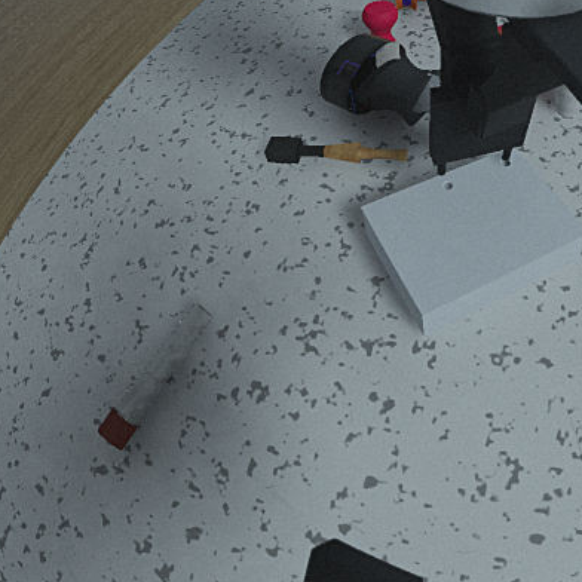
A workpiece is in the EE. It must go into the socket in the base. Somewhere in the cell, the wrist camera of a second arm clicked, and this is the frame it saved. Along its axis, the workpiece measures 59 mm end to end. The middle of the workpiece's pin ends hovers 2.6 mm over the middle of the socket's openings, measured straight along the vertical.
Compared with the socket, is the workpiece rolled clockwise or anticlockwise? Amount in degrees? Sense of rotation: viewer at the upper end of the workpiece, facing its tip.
Clockwise, 12°
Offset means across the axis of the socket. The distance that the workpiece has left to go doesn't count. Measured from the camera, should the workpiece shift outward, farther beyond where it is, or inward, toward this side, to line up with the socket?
Inward
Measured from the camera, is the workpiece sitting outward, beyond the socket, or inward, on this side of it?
Outward
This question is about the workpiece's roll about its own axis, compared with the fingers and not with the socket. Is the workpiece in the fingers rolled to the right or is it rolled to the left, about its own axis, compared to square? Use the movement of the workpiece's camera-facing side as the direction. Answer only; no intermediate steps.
Left
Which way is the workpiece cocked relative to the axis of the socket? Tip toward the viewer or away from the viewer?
Away
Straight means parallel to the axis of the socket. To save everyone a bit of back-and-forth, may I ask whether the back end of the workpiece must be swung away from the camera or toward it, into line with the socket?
Away
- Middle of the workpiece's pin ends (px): (474,165)
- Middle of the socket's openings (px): (477,173)
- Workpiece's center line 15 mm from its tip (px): (476,147)
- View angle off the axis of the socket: 43°
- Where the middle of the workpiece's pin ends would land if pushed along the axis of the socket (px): (473,168)
